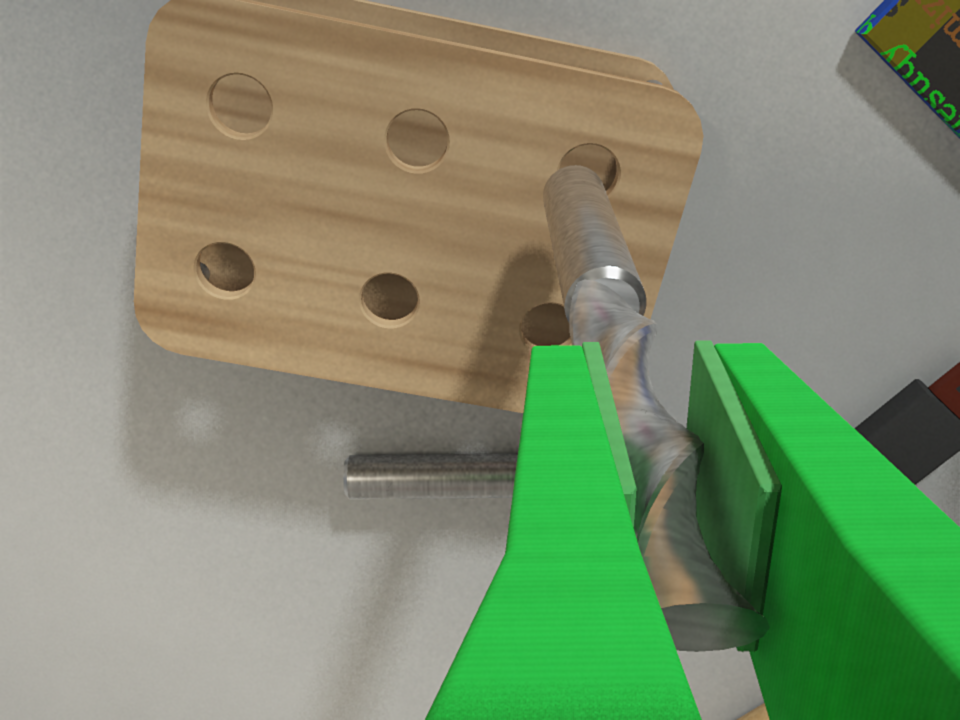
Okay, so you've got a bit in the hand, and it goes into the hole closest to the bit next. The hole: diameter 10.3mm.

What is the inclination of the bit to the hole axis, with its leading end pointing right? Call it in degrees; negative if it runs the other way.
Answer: 0

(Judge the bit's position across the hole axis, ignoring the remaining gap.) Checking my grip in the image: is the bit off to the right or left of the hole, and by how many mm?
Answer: Left, 3.4 mm

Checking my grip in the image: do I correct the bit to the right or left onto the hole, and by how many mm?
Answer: Right, 3.4 mm
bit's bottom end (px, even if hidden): (573, 193)
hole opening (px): (588, 175)
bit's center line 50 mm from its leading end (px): (610, 322)
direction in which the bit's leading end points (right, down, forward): [0.00, -0.45, 0.89]
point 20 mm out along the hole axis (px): (601, 212)
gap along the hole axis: 9.4 mm
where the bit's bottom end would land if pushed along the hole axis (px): (568, 177)
